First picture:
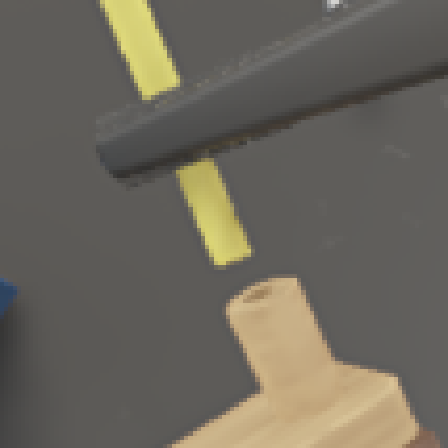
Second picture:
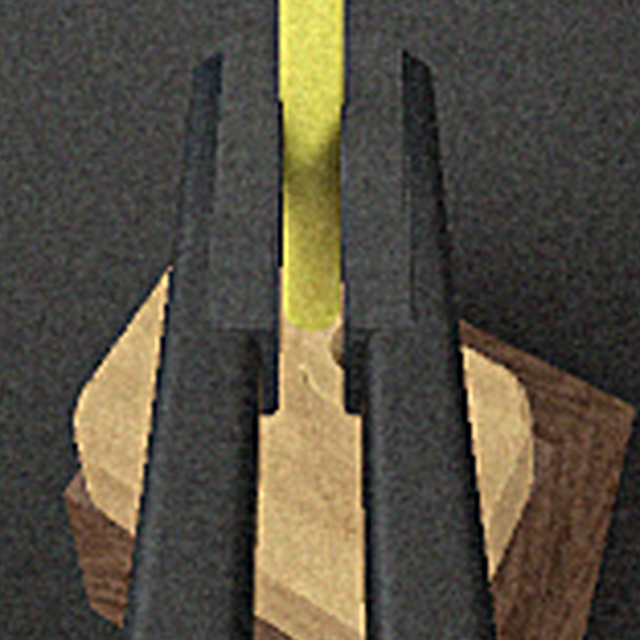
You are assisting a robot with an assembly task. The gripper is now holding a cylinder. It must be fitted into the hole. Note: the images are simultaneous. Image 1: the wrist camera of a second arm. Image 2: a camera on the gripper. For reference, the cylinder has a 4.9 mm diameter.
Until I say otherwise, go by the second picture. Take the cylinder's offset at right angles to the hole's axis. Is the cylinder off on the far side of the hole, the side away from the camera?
No
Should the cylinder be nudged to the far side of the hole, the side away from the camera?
Yes
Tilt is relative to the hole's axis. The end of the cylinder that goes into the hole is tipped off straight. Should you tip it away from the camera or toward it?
away
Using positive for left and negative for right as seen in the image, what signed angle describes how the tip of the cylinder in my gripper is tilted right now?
6°
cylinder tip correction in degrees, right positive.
6
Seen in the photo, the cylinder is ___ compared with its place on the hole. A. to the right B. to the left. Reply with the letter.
B
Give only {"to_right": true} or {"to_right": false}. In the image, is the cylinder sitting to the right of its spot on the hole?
{"to_right": false}
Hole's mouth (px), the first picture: (260, 293)
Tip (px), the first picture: (234, 259)
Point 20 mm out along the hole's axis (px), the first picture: (199, 161)
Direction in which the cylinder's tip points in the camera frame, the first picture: [0.39, 0.90, 0.21]
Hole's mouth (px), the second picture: (360, 345)
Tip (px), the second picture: (312, 307)
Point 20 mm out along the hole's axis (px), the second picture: (339, 181)
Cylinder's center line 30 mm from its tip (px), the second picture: (311, 31)
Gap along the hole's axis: 6.7 mm
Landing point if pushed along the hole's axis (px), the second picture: (320, 361)
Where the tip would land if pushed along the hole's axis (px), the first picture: (254, 303)
